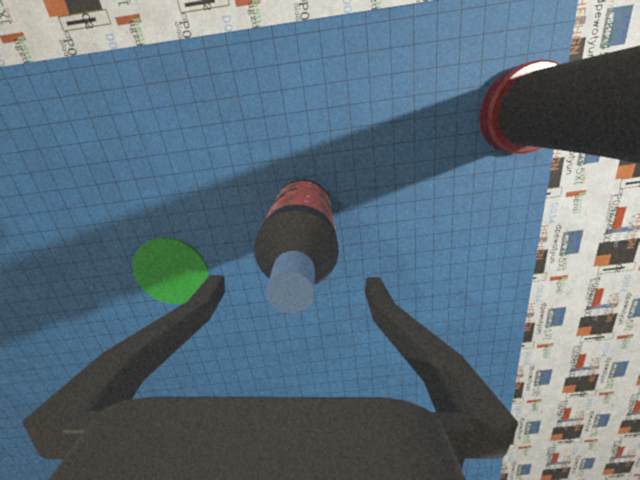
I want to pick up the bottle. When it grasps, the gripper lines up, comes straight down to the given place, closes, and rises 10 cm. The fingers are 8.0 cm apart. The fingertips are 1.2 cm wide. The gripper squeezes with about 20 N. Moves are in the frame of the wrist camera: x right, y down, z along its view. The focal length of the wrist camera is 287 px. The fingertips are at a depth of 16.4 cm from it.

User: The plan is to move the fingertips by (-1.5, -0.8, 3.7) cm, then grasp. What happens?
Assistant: It's held firmly, and lifts cleanly.

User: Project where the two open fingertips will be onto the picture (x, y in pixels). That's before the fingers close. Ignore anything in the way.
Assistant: (221, 264) and (336, 266)

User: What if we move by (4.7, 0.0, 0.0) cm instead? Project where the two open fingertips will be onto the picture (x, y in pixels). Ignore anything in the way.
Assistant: (308, 284) and (447, 286)

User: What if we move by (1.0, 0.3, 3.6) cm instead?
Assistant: (256, 280) and (371, 282)

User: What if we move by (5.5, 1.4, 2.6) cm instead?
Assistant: (321, 299) and (442, 301)

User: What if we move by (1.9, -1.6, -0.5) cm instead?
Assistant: (256, 256) and (401, 258)

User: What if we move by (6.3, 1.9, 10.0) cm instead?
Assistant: (329, 288) and (416, 289)

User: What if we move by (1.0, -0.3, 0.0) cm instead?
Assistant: (242, 279) and (382, 281)

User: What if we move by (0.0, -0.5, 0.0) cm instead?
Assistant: (224, 275) and (365, 276)
